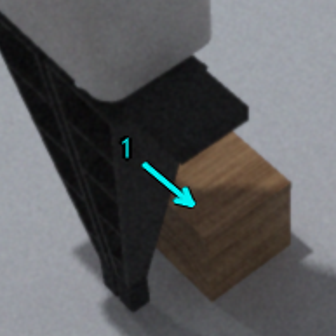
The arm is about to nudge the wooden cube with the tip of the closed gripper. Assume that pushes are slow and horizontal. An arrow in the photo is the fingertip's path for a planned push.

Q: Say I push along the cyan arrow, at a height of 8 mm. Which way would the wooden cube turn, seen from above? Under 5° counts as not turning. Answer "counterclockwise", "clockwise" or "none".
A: none
